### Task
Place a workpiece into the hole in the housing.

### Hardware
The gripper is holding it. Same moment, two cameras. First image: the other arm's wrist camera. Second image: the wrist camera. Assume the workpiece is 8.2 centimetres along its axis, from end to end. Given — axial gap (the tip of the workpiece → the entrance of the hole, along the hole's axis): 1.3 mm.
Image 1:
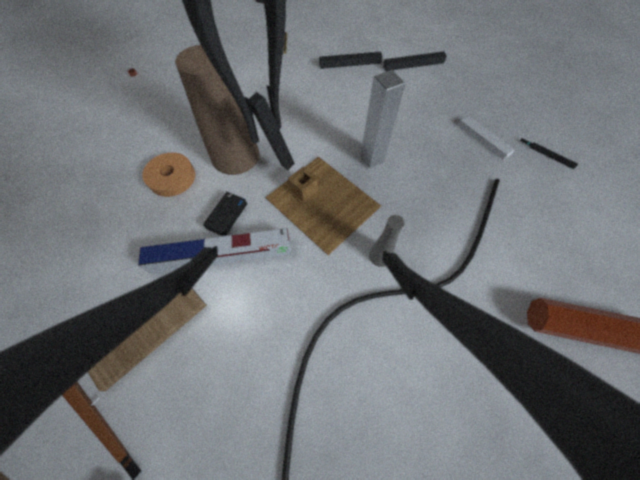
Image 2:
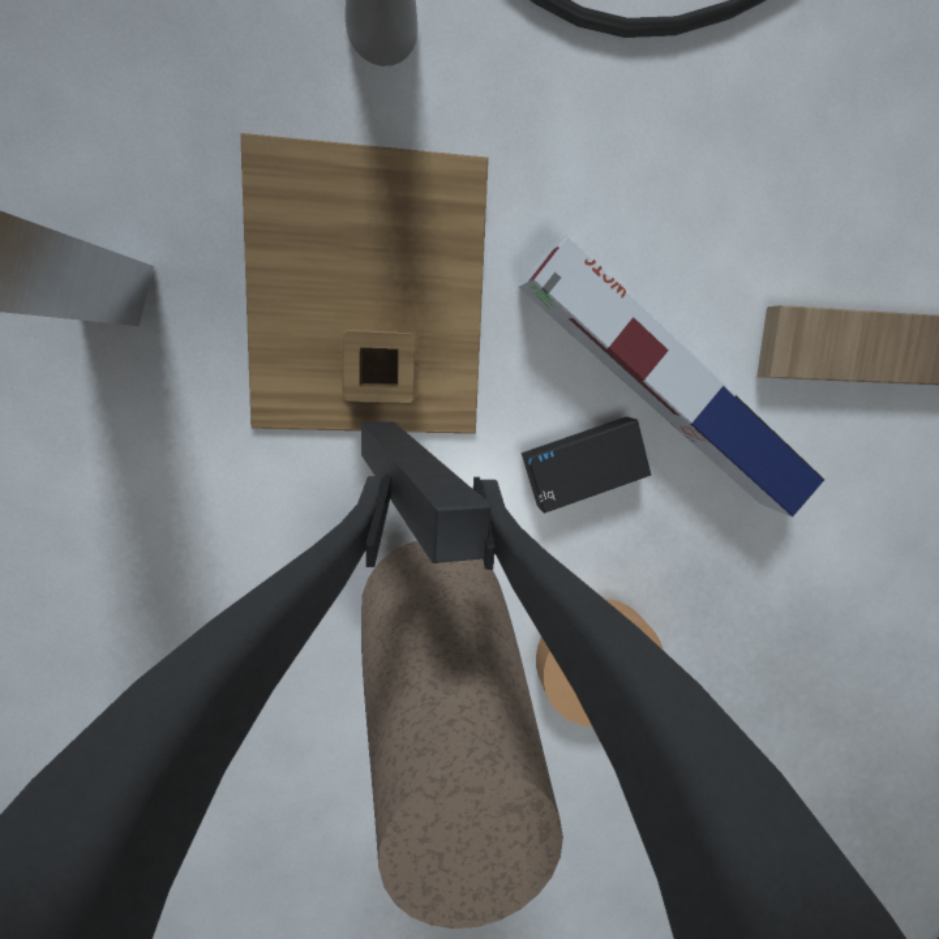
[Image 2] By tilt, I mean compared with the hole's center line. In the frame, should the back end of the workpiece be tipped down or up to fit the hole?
up
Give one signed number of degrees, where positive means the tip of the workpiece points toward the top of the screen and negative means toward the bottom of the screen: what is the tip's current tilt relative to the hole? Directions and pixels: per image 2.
3
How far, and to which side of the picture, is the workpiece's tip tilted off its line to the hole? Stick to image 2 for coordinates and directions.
11° to the left
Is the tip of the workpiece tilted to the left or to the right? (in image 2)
The tip is tilted to the left.
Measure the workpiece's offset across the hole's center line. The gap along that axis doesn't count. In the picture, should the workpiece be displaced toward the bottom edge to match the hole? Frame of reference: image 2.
No
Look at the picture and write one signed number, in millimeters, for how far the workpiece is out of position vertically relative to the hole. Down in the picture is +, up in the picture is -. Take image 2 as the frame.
+21 mm
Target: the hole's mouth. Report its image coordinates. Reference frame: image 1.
(302, 178)
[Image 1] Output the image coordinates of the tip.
(288, 164)
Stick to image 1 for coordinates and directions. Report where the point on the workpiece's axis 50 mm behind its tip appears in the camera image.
(270, 129)
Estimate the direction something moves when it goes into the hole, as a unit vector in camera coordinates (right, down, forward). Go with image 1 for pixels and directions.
[0.00, 0.43, 0.90]
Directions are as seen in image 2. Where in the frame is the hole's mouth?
(379, 367)
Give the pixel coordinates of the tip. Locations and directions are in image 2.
(377, 438)
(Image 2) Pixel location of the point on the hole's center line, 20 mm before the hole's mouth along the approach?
(377, 369)
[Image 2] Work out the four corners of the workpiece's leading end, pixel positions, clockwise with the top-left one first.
(362, 423), (392, 423), (392, 452), (362, 453)
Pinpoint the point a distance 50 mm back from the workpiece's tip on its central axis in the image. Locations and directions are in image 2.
(417, 483)
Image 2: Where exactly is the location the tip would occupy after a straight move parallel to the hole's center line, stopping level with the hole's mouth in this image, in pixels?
(377, 437)
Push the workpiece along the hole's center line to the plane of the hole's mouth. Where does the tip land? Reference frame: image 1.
(288, 165)
